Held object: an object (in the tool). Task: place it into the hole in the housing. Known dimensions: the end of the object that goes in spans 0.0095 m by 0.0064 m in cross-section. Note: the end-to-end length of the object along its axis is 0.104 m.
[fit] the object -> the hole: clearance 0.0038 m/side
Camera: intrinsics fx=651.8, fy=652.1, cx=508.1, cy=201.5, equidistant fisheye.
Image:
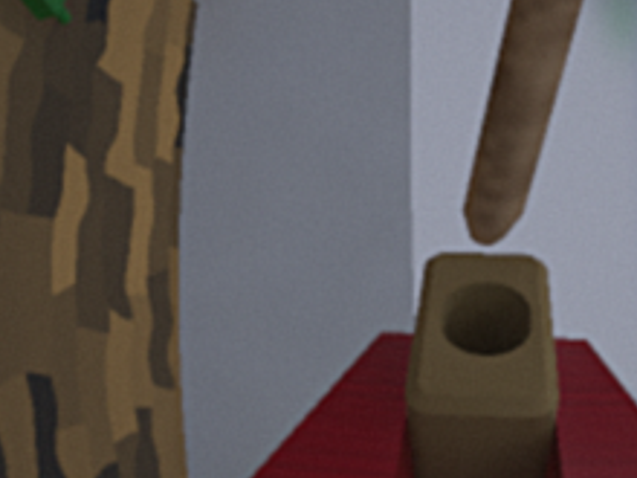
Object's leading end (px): (487, 234)
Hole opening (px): (486, 316)
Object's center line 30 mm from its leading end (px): (542, 19)
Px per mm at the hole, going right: 6.4
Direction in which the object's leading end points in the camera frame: [-0.22, 0.83, 0.52]

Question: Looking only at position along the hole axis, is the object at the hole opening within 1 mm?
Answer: No
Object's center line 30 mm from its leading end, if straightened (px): (496, 13)
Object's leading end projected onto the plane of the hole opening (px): (484, 337)

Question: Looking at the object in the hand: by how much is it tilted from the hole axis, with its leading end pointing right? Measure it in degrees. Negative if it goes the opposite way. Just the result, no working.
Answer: -10

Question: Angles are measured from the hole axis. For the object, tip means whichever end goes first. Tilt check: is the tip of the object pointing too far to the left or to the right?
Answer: left

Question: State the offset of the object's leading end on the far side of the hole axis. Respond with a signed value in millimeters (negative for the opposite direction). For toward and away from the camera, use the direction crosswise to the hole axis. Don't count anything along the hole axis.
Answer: -5

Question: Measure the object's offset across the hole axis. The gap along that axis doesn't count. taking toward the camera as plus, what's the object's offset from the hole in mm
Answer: +5 mm

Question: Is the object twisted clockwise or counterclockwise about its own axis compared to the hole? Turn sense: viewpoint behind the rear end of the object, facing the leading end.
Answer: Clockwise

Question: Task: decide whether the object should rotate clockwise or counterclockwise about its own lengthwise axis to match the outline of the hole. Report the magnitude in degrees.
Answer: Counterclockwise, 35°

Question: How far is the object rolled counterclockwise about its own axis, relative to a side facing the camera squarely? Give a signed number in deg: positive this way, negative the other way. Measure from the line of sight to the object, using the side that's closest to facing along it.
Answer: -28
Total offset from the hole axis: 5 mm
